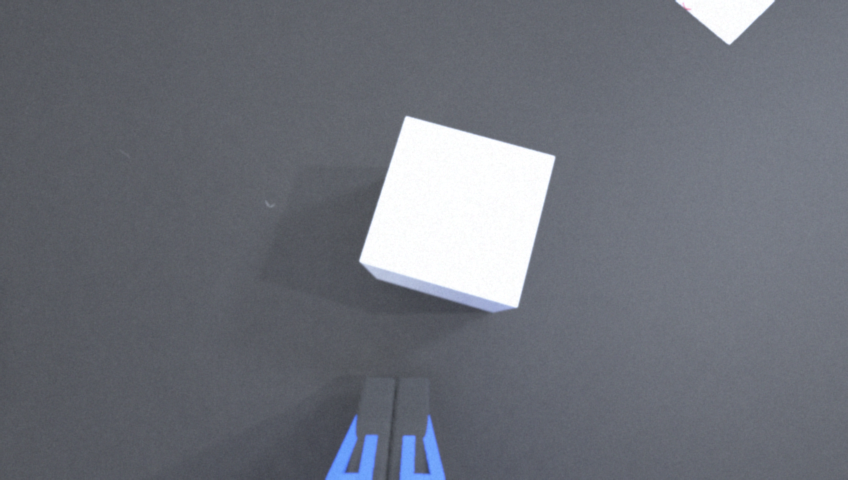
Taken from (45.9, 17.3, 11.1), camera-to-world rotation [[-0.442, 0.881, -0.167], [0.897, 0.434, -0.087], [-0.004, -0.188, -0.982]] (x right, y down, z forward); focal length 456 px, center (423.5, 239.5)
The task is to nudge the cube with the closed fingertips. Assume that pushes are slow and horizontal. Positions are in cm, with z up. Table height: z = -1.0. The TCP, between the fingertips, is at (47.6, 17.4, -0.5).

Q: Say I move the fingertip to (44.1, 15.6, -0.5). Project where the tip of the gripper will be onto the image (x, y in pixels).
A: (396, 236)

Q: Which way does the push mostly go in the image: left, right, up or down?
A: up

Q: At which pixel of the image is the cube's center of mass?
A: (454, 225)

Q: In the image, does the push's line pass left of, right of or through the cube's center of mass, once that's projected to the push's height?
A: Left of it

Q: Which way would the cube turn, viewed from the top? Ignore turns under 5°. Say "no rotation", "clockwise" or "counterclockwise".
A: clockwise
